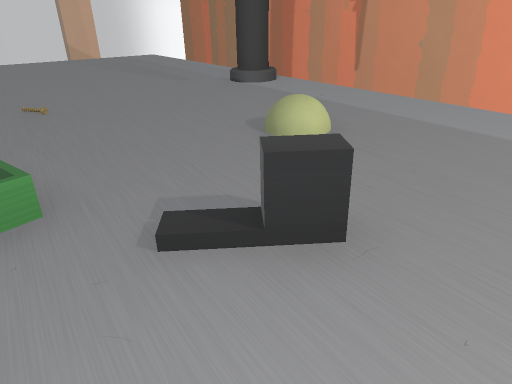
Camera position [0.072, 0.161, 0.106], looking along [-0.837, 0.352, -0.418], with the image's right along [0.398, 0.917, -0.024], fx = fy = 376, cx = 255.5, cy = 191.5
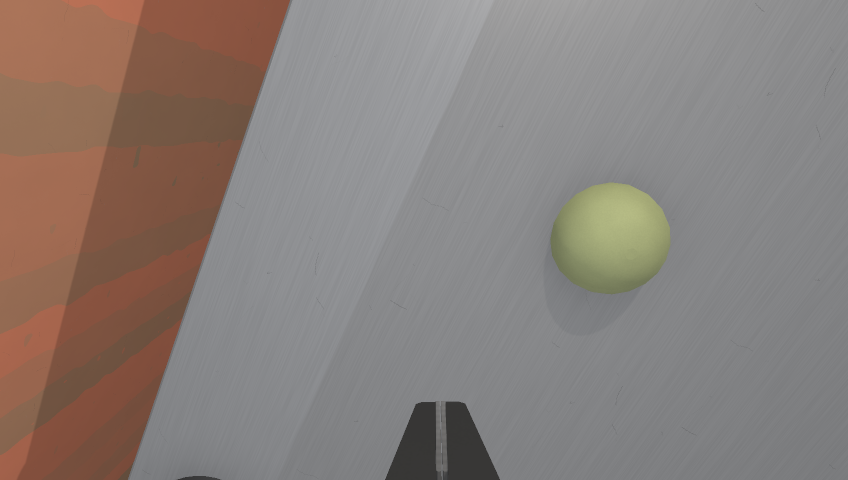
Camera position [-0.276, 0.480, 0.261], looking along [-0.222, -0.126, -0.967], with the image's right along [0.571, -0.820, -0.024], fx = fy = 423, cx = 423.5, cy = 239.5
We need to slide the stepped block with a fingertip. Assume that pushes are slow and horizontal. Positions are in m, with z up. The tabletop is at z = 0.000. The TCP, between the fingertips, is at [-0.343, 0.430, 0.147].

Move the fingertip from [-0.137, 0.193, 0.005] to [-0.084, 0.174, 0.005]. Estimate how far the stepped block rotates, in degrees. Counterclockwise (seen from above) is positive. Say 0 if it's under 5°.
27

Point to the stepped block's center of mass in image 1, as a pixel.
[283, 197]
